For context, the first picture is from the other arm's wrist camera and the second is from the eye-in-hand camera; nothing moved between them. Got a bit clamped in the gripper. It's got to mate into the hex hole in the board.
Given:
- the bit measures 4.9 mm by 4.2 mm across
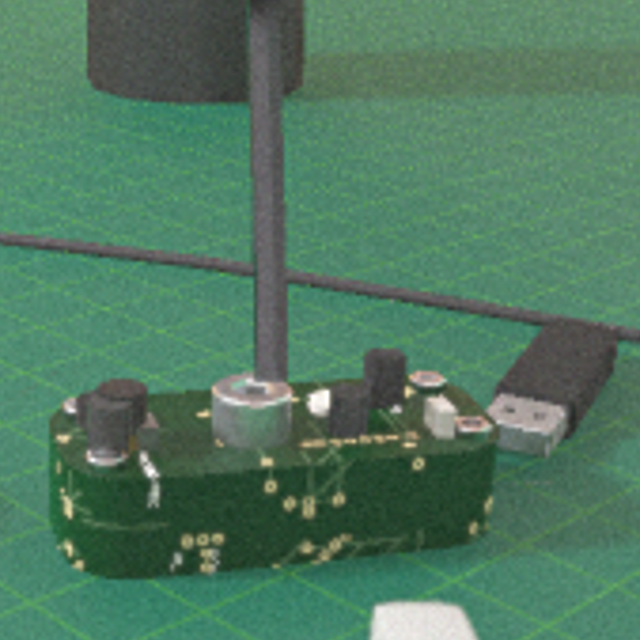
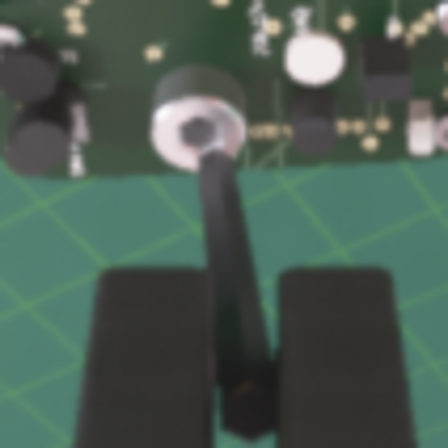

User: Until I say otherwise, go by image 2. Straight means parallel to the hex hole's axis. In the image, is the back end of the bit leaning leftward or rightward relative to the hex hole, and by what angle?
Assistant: Rightward, 2°

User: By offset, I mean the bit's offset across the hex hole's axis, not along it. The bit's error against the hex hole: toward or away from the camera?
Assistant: Away

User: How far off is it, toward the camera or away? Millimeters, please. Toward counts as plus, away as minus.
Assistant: -2.8 mm

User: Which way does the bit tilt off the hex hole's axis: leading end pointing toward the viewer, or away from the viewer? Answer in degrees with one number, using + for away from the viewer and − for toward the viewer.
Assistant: 26

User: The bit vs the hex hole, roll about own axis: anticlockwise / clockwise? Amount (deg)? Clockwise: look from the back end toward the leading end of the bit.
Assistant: Can't tell exactly from this view: probably between 29 deg clockwise and 2 deg anticlockwise. I'd look again from closer, or from another side.
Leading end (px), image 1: x=271, y=381
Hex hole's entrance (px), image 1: x=252, y=387
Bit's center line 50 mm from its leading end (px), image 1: x=262, y=30
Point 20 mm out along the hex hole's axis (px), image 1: x=257, y=251
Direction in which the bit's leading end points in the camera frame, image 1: [0.00, 1.00, -0.01]
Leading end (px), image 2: x=215, y=165
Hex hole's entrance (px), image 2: x=198, y=136
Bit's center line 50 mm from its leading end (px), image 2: x=236, y=316
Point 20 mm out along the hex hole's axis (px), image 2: x=195, y=253
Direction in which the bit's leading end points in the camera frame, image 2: [-0.06, -0.30, 0.95]
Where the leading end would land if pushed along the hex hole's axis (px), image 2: x=215, y=154
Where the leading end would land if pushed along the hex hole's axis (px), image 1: x=270, y=395

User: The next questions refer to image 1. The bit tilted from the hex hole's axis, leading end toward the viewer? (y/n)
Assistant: Yes

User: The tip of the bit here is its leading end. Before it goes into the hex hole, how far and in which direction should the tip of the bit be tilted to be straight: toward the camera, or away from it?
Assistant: 26° away from the camera

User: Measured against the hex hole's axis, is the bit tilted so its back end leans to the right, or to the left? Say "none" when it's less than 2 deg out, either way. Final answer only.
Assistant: Left

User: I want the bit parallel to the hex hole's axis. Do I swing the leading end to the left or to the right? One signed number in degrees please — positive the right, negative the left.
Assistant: -3

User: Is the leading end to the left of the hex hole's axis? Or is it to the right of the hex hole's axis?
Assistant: Right

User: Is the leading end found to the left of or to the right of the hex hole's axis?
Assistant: Right
